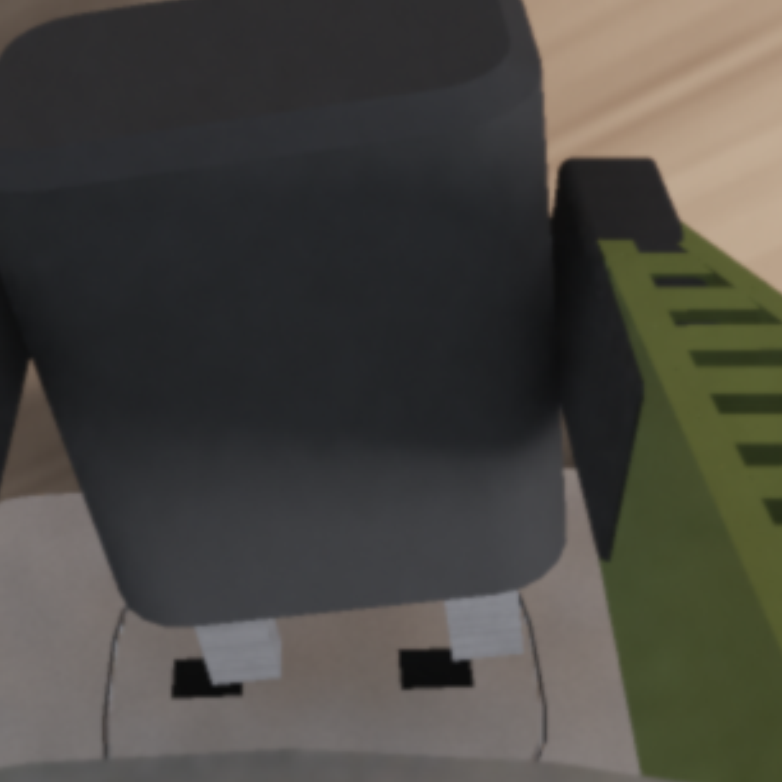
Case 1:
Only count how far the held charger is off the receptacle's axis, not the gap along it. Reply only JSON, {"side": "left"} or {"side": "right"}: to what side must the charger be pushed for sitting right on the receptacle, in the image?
{"side": "left"}

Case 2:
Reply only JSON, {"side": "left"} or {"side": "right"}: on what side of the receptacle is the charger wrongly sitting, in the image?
{"side": "right"}

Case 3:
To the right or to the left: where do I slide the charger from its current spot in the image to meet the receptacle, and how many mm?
To the left, 4 mm

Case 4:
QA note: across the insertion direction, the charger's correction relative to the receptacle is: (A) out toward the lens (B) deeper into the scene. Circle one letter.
B

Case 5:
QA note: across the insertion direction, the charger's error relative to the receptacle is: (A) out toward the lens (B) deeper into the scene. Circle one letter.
A

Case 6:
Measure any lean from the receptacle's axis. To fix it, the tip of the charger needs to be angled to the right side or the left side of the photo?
It needs to be angled to the left side.
